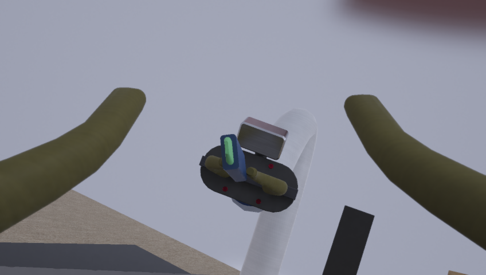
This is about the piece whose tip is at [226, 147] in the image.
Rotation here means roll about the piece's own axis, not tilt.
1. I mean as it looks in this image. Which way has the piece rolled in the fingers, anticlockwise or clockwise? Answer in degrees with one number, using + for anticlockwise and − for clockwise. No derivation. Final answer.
26
